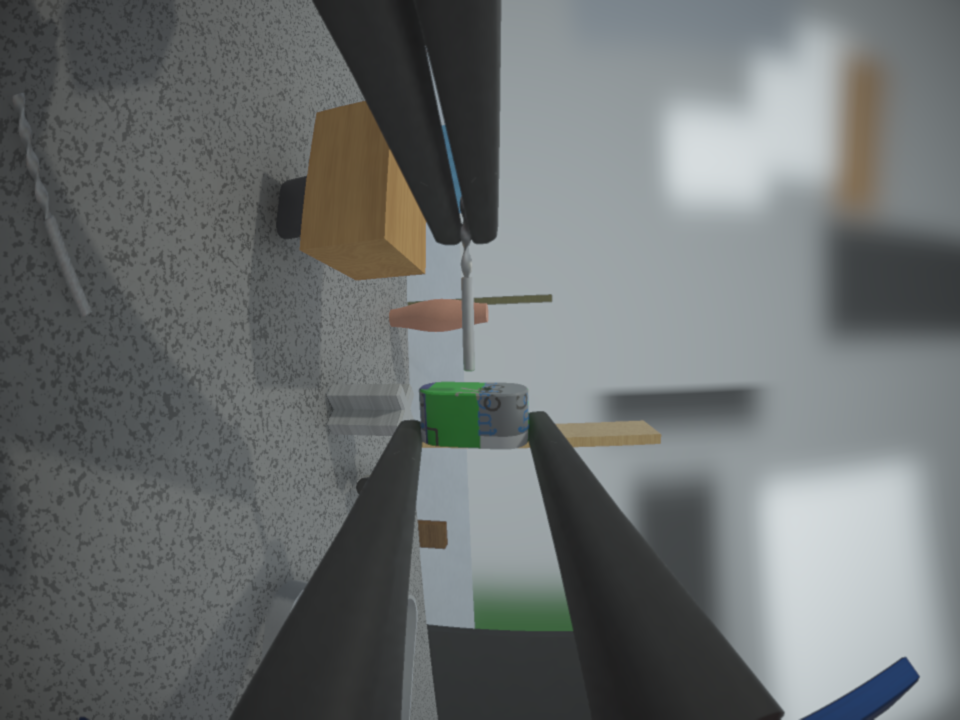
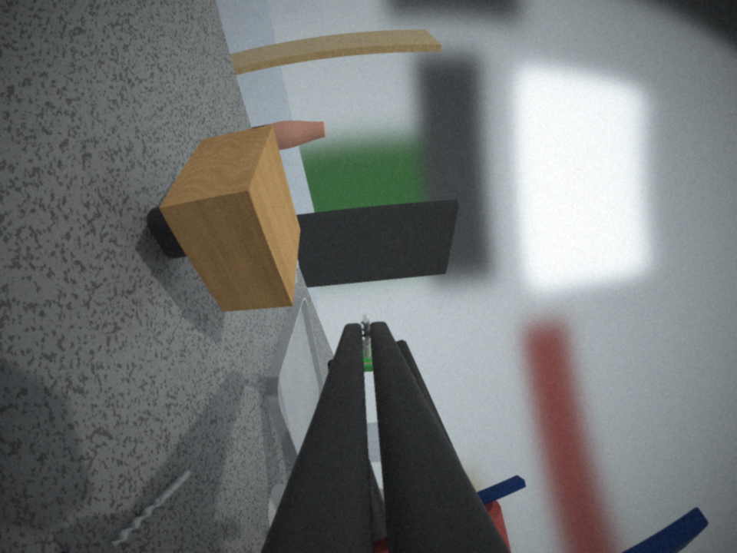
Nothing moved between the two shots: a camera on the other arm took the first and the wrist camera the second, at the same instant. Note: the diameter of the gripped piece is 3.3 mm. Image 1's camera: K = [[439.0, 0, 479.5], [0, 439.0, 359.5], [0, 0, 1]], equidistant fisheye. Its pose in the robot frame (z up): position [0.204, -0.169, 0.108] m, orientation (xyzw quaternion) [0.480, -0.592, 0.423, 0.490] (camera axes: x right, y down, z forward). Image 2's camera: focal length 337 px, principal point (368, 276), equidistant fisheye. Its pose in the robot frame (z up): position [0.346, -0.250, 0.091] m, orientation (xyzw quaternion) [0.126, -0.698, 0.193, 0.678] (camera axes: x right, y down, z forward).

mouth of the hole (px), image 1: (484, 388)
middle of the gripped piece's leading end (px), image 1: (469, 370)
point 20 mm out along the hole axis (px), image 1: (483, 318)
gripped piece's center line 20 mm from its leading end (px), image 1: (467, 298)
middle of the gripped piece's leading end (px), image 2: (367, 355)
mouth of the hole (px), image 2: (375, 355)
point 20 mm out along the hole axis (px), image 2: (375, 345)
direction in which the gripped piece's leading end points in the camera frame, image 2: [0.01, 0.44, 0.90]
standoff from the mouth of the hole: 6 mm
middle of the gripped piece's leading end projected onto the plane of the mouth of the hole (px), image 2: (367, 358)
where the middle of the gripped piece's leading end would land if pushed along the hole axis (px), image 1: (469, 389)
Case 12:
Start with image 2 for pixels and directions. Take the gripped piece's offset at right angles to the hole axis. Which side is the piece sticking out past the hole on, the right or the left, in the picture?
left
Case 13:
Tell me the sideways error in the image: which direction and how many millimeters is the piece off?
Left, 4 mm
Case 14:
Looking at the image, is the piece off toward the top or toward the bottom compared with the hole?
It's off toward the bottom of the image.
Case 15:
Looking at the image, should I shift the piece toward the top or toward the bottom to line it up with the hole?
Shift it toward the top of the image.
